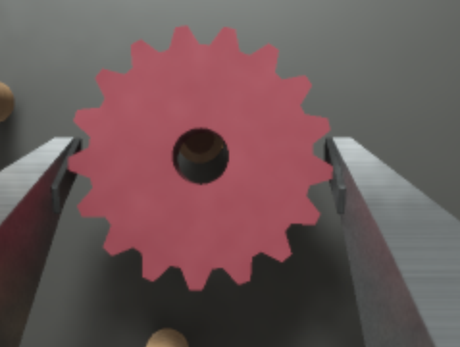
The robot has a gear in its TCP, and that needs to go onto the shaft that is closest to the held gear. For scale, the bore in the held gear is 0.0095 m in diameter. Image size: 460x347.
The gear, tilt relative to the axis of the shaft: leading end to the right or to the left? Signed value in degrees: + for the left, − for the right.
0
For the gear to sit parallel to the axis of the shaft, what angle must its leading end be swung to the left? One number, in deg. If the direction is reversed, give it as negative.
0
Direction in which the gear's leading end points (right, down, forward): [0.01, 0.06, 1.00]
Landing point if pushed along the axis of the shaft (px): [205, 158]
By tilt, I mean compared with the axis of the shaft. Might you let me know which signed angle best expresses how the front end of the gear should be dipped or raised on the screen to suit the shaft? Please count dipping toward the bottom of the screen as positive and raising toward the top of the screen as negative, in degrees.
-4°
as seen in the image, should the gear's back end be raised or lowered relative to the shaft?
it should be lowered.
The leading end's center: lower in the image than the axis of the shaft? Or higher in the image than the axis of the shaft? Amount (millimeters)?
Lower, 4 mm
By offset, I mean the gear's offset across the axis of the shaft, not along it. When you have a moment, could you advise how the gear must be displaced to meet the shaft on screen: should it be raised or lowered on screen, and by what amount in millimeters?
Raised, 4 mm
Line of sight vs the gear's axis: 3°
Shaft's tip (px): [199, 138]
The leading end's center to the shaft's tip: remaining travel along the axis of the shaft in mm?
Can't tell exactly from nearly end-on: probably 0 to 10 mm. A side view would help.
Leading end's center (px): [204, 158]
